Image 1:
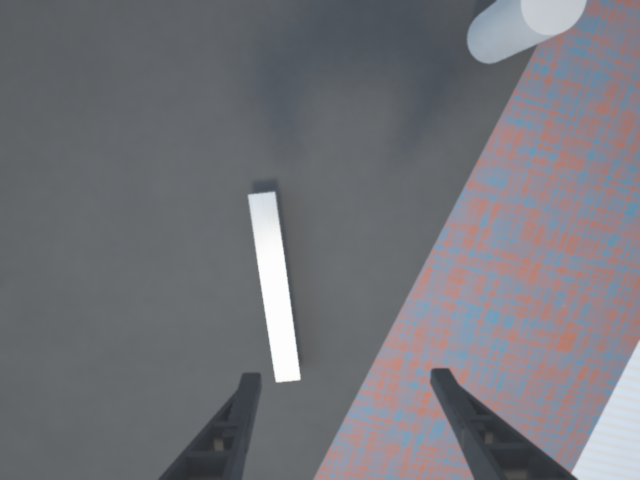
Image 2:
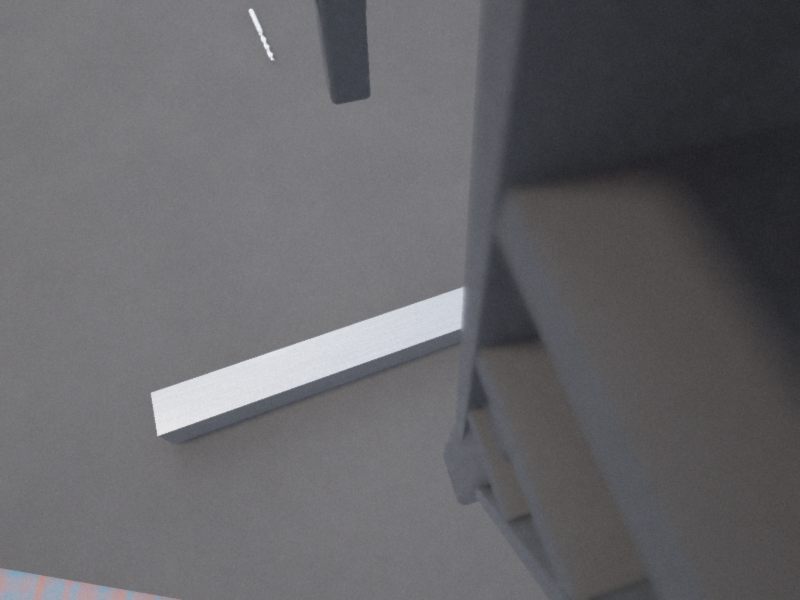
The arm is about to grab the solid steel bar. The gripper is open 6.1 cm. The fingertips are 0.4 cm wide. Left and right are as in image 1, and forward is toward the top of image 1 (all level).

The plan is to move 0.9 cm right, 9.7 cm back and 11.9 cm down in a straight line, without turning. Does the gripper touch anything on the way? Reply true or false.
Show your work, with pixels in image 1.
Path of the gripper's tip: [346, 378] to [342, 398]
Height above the table: 14.3 cm to 2.3 cm
Nothing is in the way.
Answer: false
